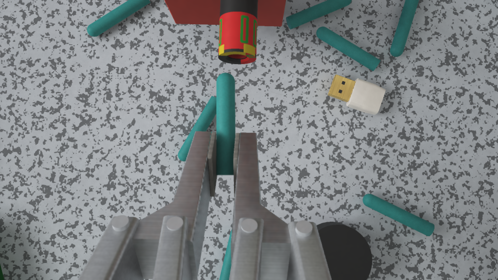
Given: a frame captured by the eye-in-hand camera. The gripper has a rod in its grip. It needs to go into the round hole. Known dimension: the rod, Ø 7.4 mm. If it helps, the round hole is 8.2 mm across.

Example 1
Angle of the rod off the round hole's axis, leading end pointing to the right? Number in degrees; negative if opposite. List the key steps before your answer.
Leading end at (225, 73)
30 mm back along its center line: (225, 148)
If it were straight, that would be at (222, 148)
The difference has a component of 3.0 px to the right
At about 2.6 px/mm, that's 3.0 / 2.6 = 1.2 mm
Its tail end leans asin(1.2 / 30) = 2° that way, so its leading end points to the left
Answer: -2

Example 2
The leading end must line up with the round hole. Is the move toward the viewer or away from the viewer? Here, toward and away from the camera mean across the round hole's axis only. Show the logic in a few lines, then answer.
Leading end at (225, 73), round hole at (237, 58)
Gap along the axis ≈ 7.8 mm
Pushed straight in, it lands at (226, 54)
Its miss has a component of 3.6 px toward the viewer
Scale that way ≈ 0.83 px/mm
Offset = 3.6 / 0.83 = 4.3 mm
Answer: Away

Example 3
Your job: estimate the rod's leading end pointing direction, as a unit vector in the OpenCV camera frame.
[-0.01, -0.99, 0.12]

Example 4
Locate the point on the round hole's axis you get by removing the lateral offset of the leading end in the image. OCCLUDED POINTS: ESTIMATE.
(236, 76)

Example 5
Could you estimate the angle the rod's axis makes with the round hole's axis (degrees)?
2°
